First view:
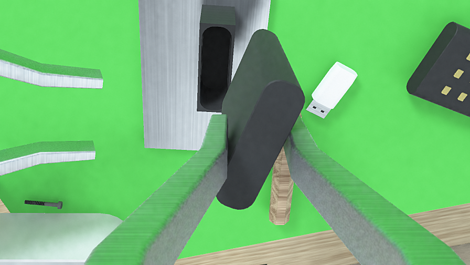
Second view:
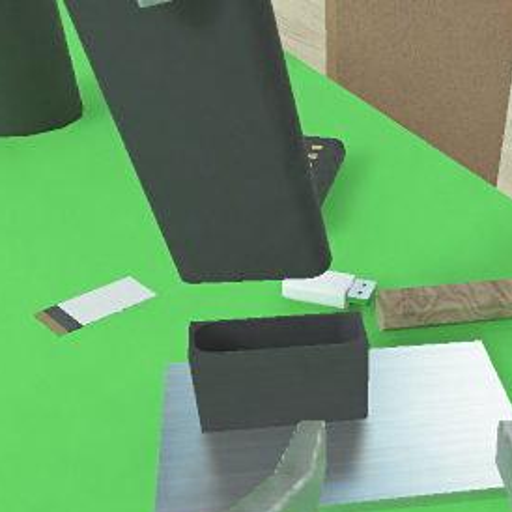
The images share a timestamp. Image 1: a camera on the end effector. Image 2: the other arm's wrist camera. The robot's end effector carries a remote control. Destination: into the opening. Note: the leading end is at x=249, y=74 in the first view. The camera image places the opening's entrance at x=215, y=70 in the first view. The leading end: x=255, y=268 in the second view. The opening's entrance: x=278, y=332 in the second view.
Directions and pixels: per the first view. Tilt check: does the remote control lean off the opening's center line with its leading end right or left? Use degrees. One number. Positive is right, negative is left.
+0.7
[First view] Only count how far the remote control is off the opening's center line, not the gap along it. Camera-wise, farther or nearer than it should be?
Nearer
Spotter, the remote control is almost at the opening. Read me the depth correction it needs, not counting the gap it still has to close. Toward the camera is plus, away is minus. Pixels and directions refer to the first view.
-3.2 mm
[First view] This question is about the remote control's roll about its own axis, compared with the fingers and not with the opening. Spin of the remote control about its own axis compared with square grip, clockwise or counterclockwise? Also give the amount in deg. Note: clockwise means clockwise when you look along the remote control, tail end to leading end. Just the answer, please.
Clockwise, 23.5°
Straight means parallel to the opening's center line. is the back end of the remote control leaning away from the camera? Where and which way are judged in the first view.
no
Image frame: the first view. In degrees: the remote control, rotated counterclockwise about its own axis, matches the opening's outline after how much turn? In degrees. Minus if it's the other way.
+19.3
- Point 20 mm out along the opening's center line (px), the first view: x=214, y=88
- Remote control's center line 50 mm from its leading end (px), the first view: x=253, y=105
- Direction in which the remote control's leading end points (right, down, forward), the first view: [0.00, -0.38, 0.93]
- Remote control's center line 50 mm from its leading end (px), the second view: x=199, y=99
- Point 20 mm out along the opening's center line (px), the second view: x=273, y=272
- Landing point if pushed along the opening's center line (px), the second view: x=258, y=302
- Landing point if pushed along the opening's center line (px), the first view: x=248, y=64
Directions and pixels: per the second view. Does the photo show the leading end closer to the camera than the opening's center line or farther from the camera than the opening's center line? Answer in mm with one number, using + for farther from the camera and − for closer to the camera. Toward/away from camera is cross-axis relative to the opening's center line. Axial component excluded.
+17.7
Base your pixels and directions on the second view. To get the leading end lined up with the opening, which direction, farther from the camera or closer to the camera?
Closer
